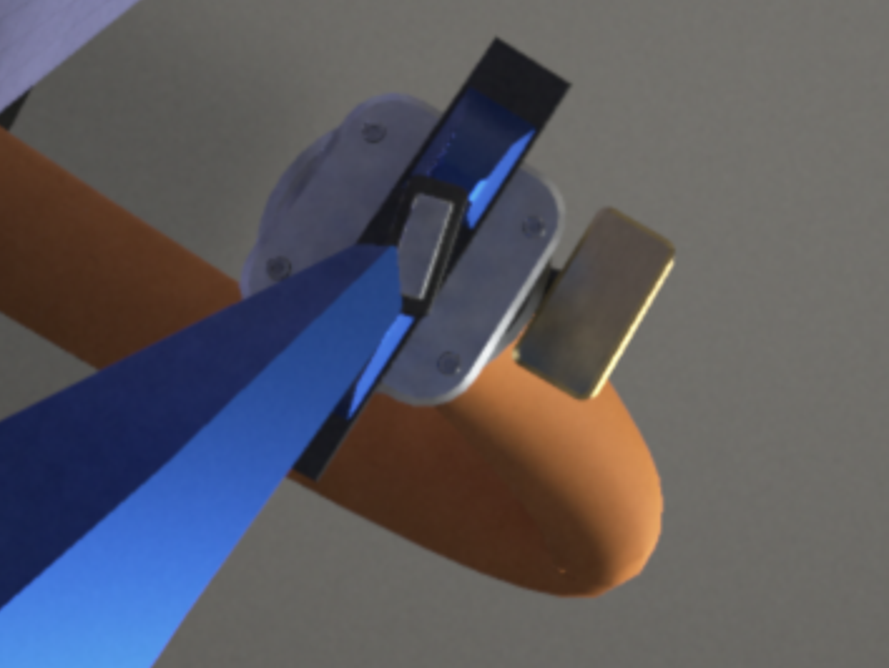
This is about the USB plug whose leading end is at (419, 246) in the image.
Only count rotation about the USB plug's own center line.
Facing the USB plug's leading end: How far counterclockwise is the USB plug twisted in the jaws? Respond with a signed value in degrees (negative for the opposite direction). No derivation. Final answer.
+15

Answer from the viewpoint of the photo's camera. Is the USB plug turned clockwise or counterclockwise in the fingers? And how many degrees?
15° counterclockwise

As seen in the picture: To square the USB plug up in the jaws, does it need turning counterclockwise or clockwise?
Clockwise

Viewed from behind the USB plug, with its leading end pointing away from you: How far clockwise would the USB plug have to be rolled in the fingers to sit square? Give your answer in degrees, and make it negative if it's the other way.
-15
